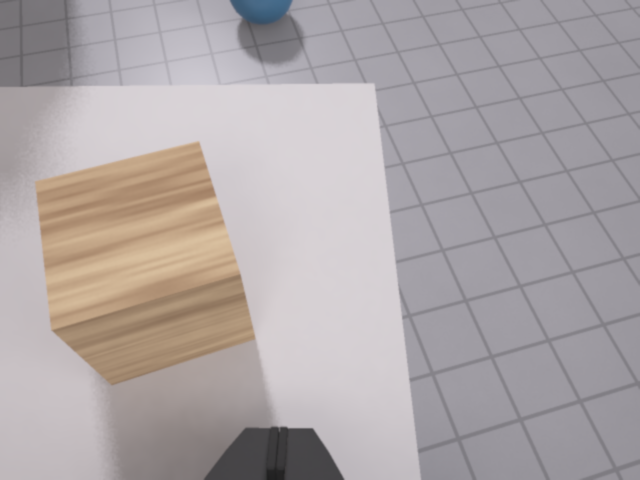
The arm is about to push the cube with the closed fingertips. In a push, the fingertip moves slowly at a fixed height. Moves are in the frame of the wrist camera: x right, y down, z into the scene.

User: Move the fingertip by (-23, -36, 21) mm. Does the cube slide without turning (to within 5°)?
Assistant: No.
